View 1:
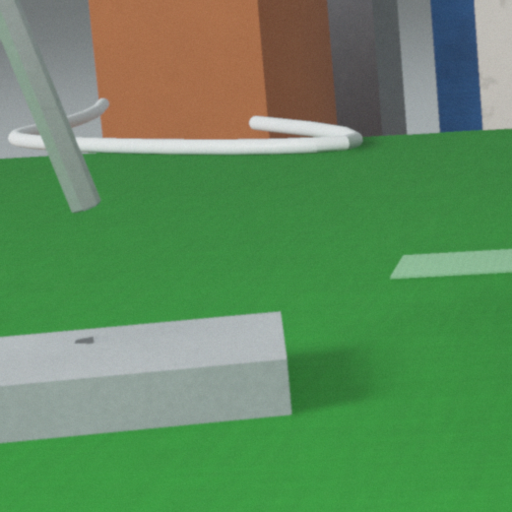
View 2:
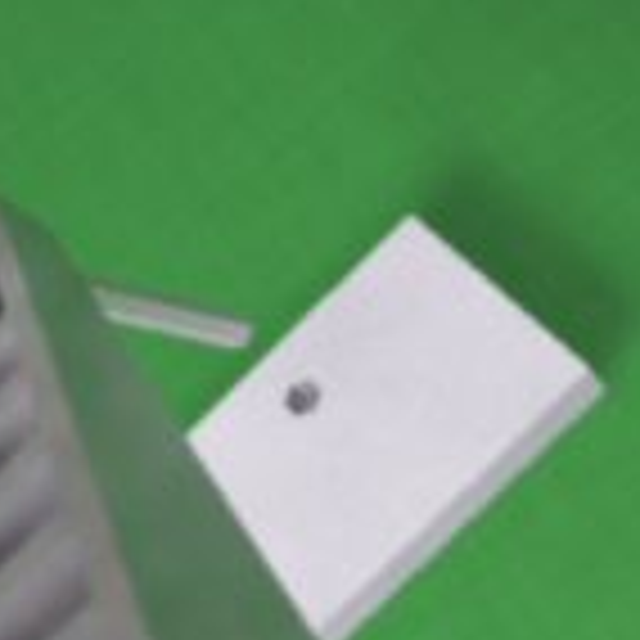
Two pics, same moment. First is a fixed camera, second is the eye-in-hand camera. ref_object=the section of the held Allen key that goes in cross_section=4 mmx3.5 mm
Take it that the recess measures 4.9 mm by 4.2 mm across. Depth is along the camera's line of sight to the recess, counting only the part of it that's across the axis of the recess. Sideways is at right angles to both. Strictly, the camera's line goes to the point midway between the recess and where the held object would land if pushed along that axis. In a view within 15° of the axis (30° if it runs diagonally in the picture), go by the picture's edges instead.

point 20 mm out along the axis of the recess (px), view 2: (230, 336)
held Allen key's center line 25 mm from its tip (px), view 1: (10, 21)
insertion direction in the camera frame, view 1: [0.07, 0.98, 0.17]
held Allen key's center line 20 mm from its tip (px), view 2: (124, 302)
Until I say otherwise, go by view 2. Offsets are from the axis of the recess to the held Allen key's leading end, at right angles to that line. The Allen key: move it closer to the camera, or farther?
Closer
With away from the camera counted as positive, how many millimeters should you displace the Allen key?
-1.9 mm
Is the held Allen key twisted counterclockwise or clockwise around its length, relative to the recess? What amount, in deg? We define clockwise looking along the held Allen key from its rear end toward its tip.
Unclear from this view: probably between 40° clockwise and 5° clockwise. I'd look again from closer, or from another side.
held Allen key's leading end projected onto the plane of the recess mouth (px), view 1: (100, 336)
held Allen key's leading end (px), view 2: (239, 330)
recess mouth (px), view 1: (91, 340)
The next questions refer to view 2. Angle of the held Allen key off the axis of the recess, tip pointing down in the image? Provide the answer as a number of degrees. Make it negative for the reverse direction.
-16
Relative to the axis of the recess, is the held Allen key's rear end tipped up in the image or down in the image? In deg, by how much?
down, 16°
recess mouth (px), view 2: (303, 397)
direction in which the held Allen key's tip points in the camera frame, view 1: [0.34, 0.92, 0.21]
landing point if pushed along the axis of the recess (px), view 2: (298, 381)
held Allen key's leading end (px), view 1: (87, 208)
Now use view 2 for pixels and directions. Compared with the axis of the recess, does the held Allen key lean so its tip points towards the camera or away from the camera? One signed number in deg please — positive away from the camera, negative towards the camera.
0
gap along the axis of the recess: 16.6 mm
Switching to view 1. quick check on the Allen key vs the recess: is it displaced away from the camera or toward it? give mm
away from the camera, 1.9 mm
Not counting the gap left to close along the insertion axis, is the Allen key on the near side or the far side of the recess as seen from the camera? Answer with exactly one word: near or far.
far
